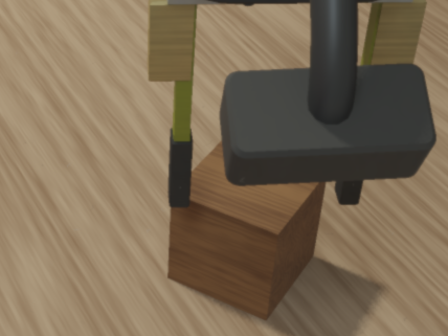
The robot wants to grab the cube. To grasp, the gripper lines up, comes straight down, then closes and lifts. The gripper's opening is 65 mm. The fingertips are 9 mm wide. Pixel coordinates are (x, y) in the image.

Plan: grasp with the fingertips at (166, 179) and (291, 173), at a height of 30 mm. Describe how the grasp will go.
It slips out as the fingers close.
